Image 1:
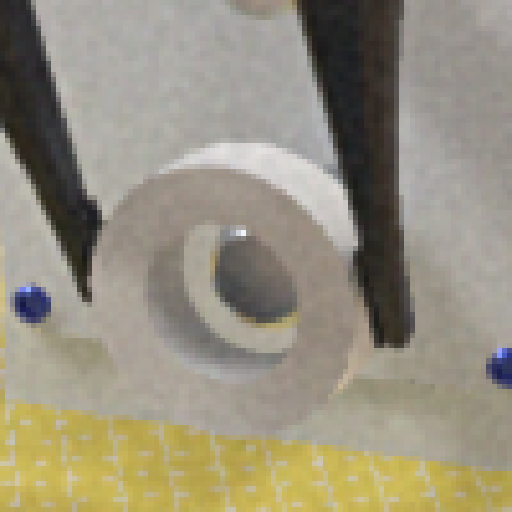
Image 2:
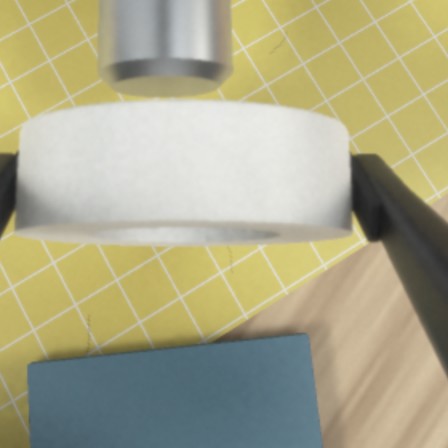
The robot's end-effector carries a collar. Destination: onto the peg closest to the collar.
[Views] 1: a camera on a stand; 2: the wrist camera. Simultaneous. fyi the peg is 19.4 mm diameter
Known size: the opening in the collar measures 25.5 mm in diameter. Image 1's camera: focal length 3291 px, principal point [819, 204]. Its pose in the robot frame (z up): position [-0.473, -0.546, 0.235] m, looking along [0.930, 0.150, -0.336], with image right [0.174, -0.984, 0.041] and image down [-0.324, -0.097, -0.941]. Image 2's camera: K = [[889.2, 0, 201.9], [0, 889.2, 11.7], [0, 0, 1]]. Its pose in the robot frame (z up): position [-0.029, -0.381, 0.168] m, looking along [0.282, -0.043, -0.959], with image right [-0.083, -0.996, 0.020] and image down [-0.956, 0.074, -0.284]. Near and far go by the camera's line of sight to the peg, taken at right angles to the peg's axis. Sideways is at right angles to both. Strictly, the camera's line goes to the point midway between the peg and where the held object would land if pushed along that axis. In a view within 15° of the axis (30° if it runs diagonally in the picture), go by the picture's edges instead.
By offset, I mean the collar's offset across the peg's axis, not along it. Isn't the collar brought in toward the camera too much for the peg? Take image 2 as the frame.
Yes
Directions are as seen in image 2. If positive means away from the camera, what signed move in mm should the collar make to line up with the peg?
+3 mm
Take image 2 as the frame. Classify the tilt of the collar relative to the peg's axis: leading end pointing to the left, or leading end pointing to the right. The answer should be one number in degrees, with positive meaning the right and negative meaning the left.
1
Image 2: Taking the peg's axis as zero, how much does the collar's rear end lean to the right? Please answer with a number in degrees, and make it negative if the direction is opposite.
-1
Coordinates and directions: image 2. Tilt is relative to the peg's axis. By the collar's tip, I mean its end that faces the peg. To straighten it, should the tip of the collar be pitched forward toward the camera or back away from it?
The tip should be pitched forward toward the camera.
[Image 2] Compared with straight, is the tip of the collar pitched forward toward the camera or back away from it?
The tip is pitched back away from the camera.
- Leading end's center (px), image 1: [257, 276]
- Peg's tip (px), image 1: [260, 277]
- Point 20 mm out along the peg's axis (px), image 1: [209, 321]
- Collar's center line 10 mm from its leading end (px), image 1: [231, 296]
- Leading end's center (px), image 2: [184, 134]
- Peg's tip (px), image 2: [165, 87]
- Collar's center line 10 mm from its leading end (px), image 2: [184, 209]
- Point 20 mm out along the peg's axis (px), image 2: [166, 232]
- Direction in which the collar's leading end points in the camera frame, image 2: [0.00, -0.95, 0.31]
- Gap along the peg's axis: 7 mm
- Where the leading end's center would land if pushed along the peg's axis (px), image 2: [184, 82]
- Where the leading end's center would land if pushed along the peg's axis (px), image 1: [275, 261]
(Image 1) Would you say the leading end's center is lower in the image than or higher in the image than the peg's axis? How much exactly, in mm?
0 mm
